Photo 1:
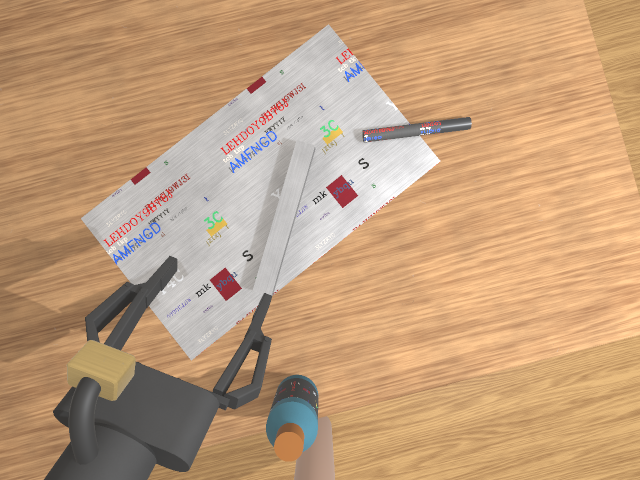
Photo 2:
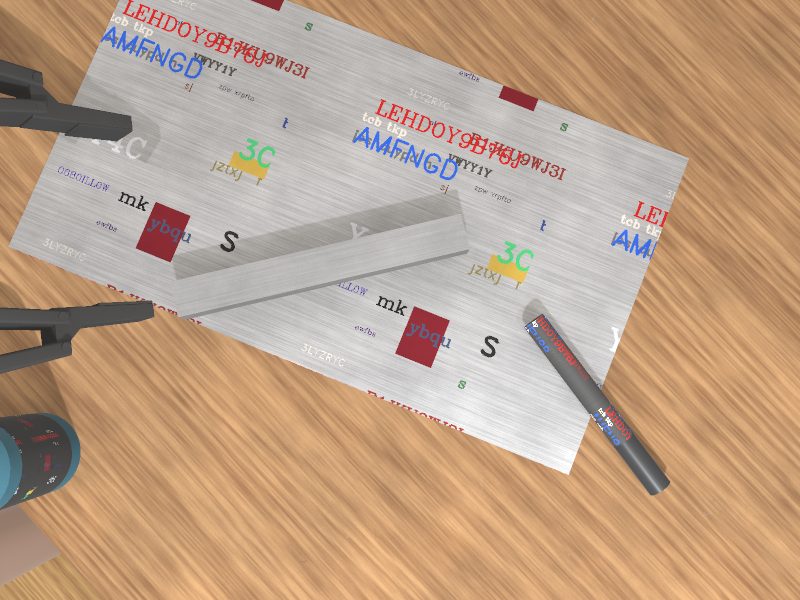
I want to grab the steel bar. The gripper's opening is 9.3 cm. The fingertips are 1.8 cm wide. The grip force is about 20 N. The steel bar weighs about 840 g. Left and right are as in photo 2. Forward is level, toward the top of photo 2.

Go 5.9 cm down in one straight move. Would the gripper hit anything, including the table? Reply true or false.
false
